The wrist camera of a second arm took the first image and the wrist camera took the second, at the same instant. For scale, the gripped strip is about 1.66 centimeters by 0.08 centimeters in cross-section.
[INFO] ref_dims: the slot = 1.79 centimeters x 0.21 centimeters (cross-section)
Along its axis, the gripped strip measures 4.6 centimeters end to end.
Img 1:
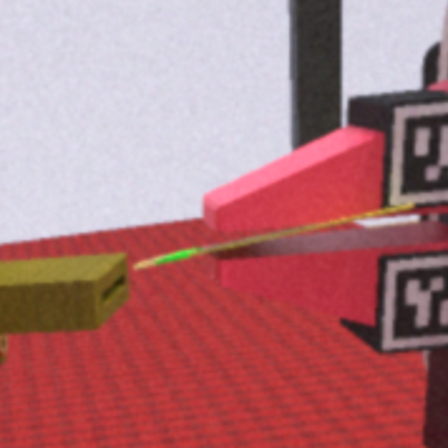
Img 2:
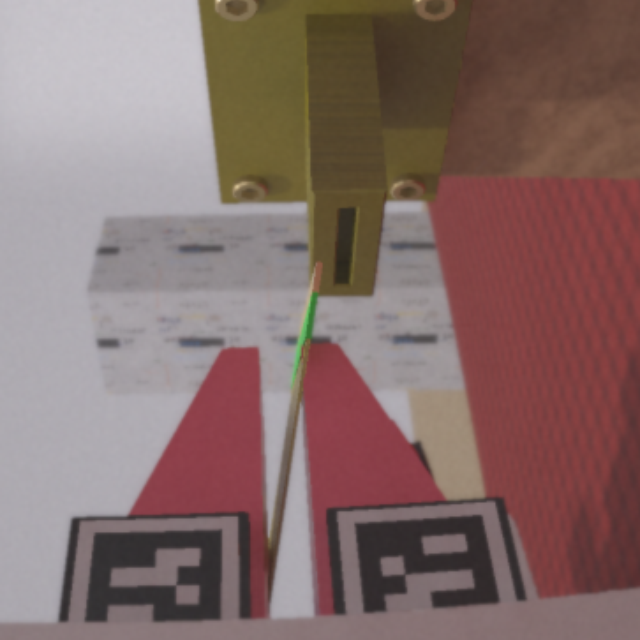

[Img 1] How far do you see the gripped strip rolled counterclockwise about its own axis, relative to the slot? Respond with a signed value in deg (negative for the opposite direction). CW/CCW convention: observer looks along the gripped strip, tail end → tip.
-6.5
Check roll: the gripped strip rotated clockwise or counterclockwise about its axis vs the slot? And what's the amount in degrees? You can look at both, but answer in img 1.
6.5° clockwise
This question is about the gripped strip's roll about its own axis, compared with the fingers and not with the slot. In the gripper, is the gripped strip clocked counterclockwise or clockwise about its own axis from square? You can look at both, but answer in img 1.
clockwise
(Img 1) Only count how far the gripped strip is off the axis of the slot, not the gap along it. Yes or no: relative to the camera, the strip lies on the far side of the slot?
No
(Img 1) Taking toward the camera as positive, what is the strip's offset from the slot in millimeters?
0.8 mm
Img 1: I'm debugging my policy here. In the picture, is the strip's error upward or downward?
Upward
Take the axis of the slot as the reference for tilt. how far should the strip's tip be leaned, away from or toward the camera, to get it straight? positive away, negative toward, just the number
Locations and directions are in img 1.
-4.9°
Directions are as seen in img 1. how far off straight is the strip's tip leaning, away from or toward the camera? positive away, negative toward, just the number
+4.9°
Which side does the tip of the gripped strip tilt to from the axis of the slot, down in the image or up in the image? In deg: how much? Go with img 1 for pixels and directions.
8.0° down
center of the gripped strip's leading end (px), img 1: (147, 262)
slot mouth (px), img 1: (114, 289)
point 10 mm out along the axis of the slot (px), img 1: (167, 286)
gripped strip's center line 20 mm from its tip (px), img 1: (255, 239)
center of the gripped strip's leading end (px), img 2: (311, 293)
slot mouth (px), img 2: (345, 249)
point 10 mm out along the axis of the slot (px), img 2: (348, 317)
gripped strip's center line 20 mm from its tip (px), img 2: (288, 443)
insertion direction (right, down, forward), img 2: [-0.01, -0.87, 0.49]
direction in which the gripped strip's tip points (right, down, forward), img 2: [0.14, -0.89, 0.43]
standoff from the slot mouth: 6.5 mm
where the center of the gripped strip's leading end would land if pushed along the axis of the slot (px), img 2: (310, 249)
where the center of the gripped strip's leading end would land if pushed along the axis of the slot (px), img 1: (112, 265)
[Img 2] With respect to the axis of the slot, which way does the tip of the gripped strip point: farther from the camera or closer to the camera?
closer
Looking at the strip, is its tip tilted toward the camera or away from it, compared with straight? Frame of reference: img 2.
toward
